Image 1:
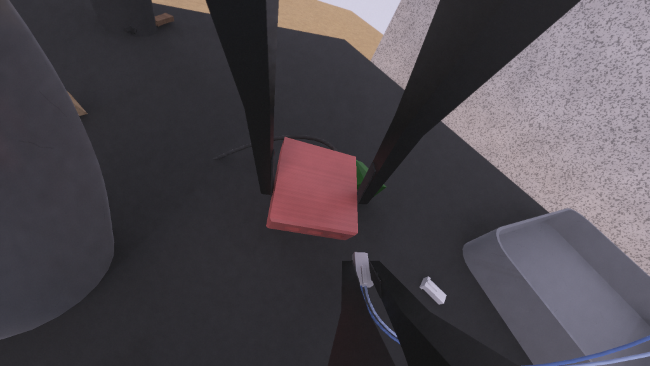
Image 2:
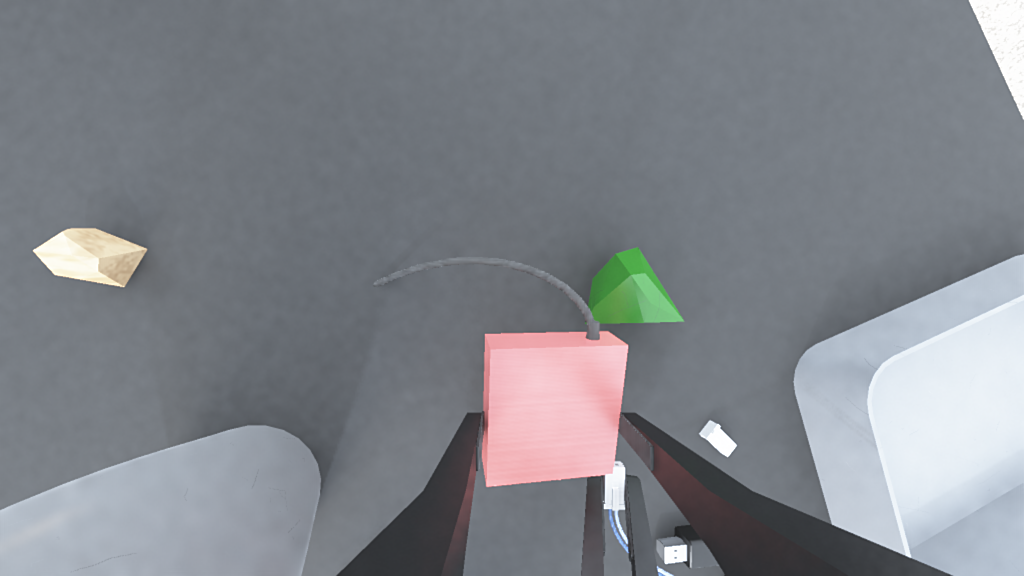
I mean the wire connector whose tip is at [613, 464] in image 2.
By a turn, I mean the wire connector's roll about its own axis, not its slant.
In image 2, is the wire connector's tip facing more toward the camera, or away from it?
toward

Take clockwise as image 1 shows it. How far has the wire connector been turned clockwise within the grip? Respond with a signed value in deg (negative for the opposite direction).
12.1
